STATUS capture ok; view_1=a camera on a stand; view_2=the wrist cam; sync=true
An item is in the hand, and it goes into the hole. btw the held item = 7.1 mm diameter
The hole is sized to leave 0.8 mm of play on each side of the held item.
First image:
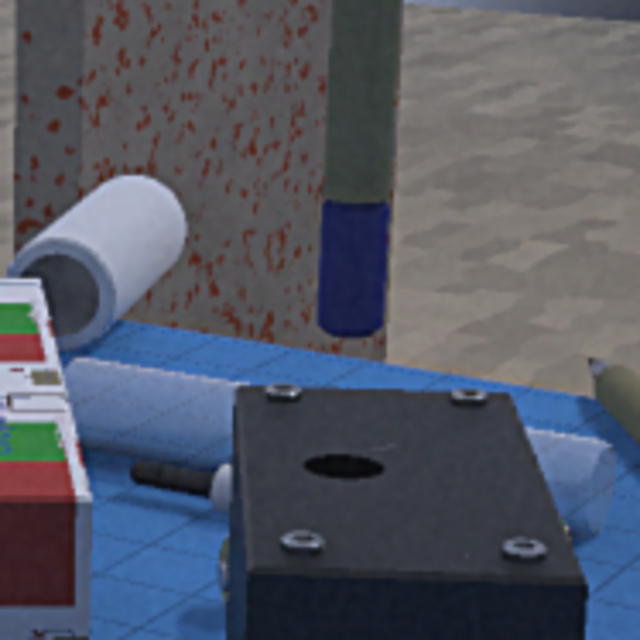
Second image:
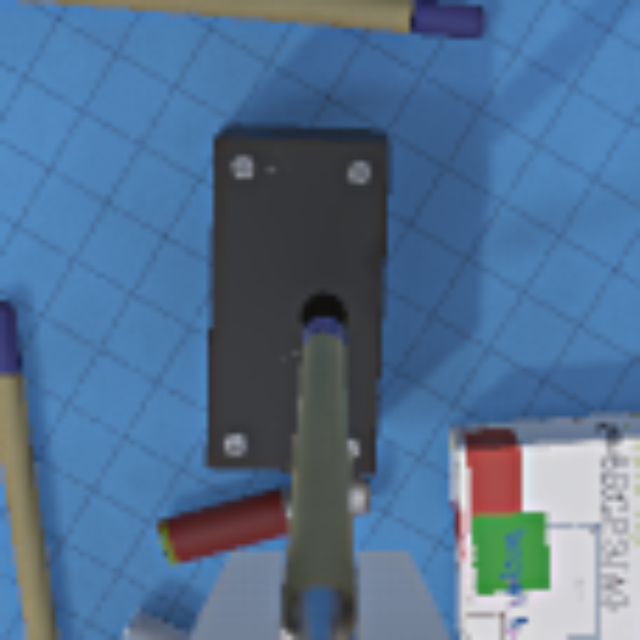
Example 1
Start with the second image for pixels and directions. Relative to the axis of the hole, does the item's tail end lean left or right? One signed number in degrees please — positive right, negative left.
0

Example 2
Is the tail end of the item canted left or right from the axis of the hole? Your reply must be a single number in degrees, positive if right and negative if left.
0
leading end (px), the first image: [349, 332]
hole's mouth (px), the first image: [343, 466]
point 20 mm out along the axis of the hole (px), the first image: [352, 287]
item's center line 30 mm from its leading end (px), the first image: [363, 53]
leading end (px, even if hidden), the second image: [324, 334]
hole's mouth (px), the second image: [323, 315]
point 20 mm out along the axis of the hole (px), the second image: [324, 337]
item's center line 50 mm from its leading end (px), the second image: [323, 403]
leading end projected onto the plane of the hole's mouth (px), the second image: [323, 318]
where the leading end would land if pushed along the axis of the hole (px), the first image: [342, 465]
